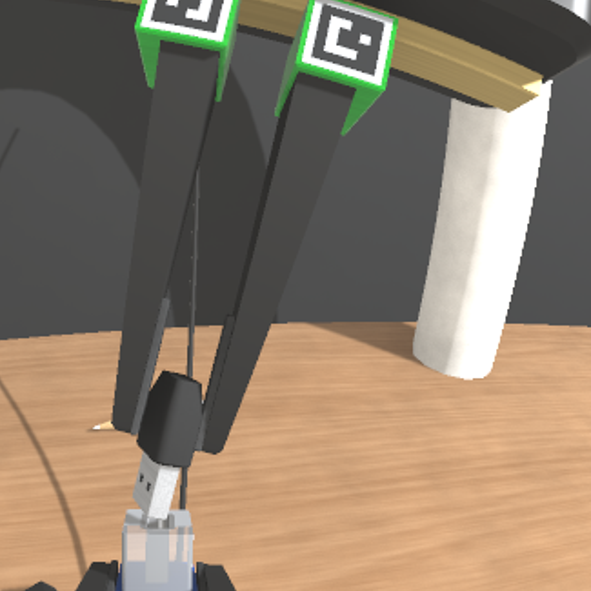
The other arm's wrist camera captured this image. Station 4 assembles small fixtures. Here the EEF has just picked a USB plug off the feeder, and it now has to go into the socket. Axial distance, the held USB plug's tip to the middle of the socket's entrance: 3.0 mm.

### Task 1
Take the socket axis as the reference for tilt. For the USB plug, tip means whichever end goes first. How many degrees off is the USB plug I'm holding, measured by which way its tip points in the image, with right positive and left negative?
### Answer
-13°
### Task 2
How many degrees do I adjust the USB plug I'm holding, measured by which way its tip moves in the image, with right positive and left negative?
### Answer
13°
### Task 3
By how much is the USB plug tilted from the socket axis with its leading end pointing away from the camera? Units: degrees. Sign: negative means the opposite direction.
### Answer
6
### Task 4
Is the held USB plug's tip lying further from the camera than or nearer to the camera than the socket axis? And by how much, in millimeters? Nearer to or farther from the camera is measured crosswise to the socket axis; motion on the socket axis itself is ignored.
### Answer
0.9 mm nearer
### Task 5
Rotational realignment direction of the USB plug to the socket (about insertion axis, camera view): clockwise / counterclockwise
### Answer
clockwise
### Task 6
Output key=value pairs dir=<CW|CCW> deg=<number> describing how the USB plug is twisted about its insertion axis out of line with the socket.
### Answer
dir=CCW deg=19
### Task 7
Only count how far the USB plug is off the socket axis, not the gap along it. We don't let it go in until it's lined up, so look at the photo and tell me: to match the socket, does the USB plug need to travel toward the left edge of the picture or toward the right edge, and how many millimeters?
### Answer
Toward the right edge, 2.0 mm
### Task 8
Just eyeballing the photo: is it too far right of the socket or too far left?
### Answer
It's too far left.
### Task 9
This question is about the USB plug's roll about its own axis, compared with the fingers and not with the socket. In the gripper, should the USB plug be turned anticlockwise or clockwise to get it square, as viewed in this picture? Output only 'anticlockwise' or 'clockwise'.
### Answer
clockwise
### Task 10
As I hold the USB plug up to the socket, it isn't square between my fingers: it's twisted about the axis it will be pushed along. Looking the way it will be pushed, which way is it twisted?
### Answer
Counterclockwise
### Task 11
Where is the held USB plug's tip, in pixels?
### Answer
[148, 508]
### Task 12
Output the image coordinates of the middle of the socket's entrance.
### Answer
[157, 521]
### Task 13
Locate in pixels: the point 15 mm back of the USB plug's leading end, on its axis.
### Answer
[165, 442]
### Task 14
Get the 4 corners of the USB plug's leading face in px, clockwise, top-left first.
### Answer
[131, 497], [150, 499], [166, 520], [146, 518]
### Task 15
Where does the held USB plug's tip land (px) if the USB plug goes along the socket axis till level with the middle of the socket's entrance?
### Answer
[148, 521]
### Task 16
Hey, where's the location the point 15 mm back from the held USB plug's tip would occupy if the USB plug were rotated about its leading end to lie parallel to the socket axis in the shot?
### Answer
[149, 439]
